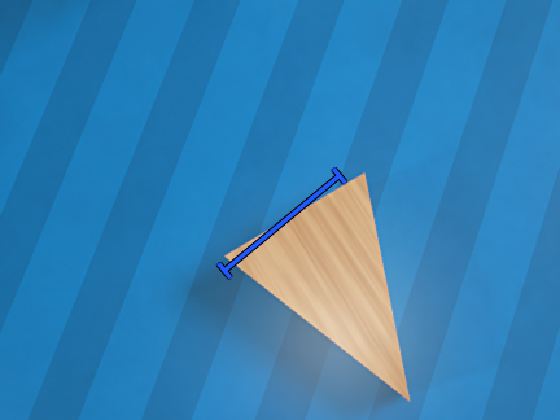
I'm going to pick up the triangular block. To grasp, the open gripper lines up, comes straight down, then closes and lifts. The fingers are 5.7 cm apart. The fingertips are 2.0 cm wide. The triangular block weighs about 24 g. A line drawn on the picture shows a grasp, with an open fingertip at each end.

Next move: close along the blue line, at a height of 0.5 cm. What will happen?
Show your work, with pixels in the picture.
Open fingertips: [224, 270] and [339, 175]
Way in: a finger hits the triangular block at [356, 182].
Answer: A finger hits the triangular block on the way in.
